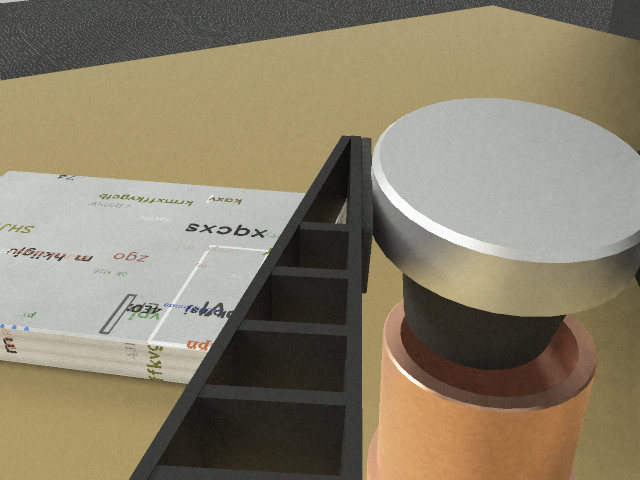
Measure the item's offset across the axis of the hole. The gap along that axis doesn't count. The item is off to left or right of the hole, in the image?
Left

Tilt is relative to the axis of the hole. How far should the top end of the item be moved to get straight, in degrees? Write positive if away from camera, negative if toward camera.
+9°

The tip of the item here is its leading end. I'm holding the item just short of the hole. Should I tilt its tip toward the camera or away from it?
Toward the camera.

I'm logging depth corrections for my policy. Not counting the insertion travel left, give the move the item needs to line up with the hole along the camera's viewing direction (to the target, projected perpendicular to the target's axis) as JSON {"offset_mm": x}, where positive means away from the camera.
{"offset_mm": -3.4}

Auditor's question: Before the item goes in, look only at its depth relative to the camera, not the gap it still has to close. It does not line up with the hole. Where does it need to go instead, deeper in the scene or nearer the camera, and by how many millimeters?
Nearer the camera, 3.4 mm

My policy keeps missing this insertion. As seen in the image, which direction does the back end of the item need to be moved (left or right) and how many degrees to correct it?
Left, 5 degrees
